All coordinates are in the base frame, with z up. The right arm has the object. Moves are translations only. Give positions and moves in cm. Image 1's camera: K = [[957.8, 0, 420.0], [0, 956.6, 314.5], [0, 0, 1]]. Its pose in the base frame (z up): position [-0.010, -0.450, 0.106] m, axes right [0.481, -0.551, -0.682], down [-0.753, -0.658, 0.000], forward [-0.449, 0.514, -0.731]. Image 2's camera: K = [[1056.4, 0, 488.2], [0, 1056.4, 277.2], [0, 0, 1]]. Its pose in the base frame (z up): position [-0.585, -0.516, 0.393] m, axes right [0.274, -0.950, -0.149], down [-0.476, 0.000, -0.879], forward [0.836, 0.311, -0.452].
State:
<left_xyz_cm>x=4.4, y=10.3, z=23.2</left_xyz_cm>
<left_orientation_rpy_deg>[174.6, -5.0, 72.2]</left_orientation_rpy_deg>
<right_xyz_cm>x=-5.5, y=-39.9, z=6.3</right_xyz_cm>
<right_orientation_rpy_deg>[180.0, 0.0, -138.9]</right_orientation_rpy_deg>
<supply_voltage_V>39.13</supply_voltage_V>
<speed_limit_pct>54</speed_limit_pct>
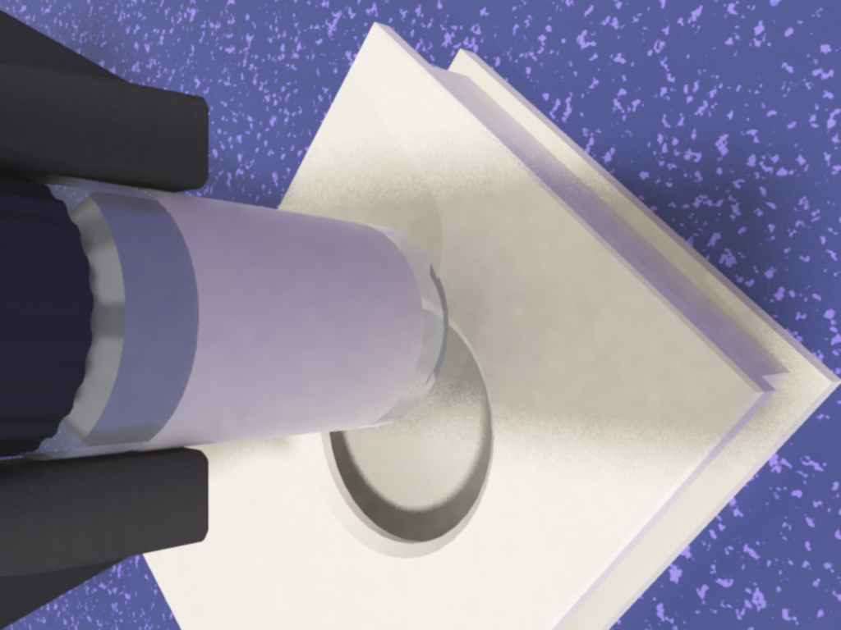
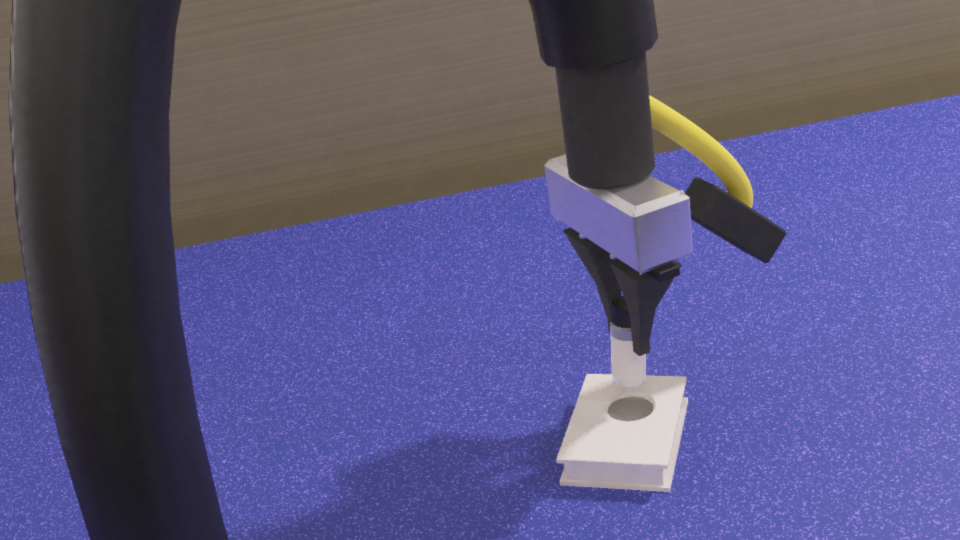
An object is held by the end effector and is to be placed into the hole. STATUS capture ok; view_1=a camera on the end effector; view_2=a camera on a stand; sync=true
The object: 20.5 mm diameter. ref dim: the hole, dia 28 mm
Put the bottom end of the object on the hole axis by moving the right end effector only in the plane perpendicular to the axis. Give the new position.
x=-6.8, y=-40.1, z=6.3

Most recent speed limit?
54%
